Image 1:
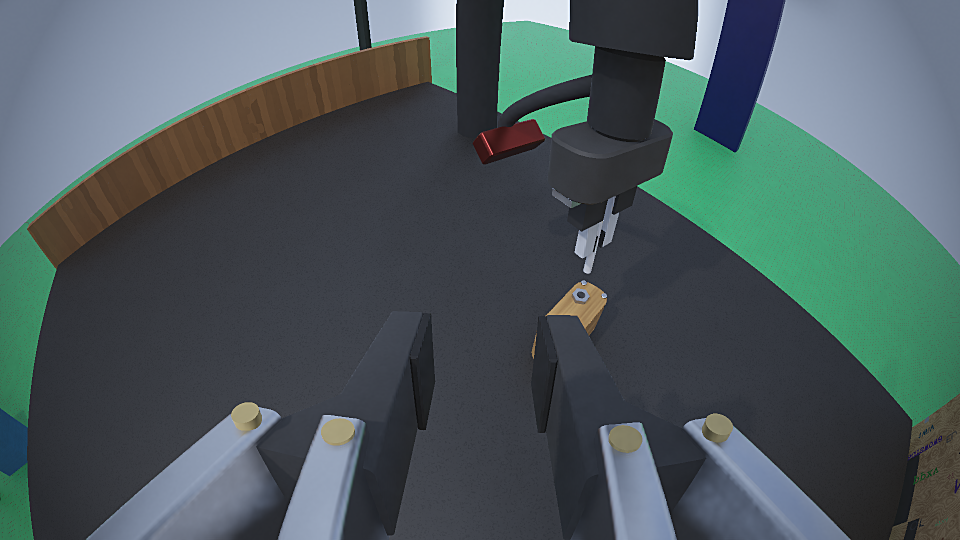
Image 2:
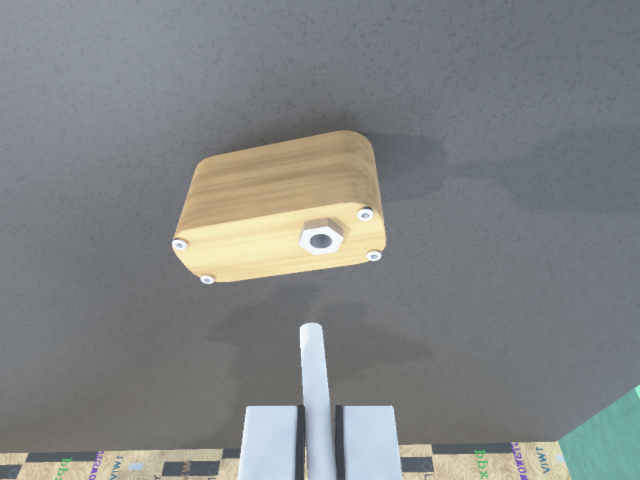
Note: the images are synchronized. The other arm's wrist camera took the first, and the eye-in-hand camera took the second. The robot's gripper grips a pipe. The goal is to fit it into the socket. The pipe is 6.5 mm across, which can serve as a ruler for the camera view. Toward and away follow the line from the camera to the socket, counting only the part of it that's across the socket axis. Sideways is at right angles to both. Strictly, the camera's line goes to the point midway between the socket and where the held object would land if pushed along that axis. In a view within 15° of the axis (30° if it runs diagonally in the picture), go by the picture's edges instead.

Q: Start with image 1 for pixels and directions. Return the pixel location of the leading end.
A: (587, 270)

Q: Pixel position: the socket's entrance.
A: (581, 294)

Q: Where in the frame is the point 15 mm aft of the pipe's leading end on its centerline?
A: (590, 256)

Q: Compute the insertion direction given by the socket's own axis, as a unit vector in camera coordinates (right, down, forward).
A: [0.00, 0.67, 0.74]

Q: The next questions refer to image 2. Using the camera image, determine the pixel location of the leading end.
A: (310, 329)

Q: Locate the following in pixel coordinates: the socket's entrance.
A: (320, 241)

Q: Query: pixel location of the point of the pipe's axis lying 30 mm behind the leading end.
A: (319, 437)

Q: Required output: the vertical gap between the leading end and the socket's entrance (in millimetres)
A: 33.3 mm

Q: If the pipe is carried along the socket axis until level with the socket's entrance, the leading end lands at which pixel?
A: (312, 241)

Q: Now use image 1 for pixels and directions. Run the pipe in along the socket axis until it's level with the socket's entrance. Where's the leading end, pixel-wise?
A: (578, 296)

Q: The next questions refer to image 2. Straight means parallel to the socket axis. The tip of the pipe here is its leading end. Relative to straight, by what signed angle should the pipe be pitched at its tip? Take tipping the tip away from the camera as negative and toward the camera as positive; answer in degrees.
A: +6.9°

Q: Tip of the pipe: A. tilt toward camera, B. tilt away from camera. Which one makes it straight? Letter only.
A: A

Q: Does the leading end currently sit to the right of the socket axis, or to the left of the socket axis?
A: left

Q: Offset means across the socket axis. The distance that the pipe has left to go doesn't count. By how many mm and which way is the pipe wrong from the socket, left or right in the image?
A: 2.9 mm left

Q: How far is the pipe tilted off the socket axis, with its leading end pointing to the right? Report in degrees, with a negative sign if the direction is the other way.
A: -4.7
